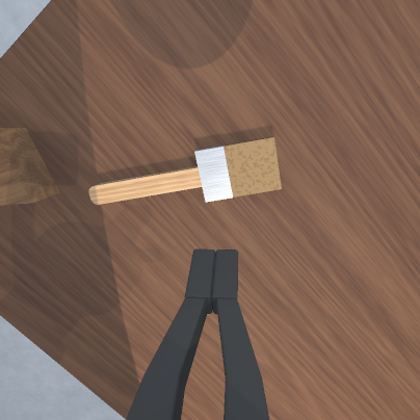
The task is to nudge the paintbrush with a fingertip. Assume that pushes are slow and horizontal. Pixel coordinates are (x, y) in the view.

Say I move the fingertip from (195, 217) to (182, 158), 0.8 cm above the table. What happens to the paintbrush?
It slides, and turns clockwise by about 25° (seen from above).
